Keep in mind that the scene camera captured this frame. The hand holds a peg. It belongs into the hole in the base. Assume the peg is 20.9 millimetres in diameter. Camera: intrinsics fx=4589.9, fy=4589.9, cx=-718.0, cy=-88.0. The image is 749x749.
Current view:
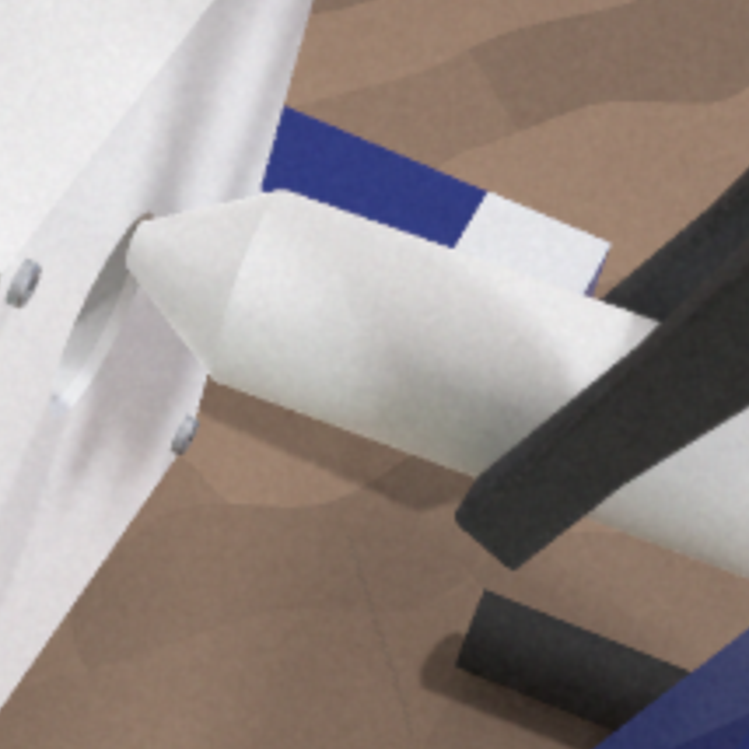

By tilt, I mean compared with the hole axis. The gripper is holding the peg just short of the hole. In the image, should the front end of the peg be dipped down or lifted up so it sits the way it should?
up
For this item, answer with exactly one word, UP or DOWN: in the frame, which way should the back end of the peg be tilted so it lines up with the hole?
DOWN
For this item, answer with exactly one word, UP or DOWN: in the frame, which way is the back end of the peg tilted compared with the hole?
UP
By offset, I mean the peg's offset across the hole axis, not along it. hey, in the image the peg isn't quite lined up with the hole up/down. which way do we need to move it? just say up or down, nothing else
down
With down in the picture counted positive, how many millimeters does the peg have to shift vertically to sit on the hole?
8.1 mm
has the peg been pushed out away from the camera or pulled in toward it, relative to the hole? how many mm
pulled in toward the camera, 7.5 mm
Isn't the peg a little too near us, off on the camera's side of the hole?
Yes
